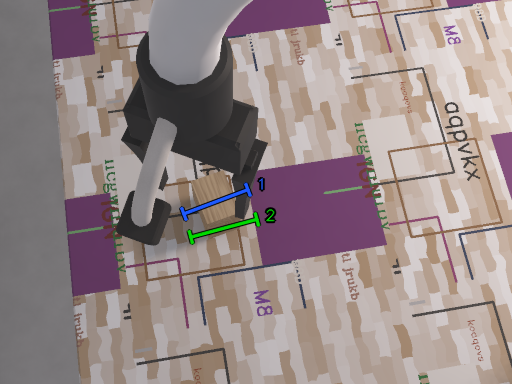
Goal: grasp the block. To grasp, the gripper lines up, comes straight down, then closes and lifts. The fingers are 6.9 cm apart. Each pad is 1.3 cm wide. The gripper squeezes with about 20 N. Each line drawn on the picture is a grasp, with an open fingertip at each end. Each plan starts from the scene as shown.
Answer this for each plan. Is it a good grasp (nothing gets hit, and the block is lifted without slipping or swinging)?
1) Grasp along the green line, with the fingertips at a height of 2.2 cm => Yes
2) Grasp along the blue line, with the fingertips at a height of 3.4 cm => Yes
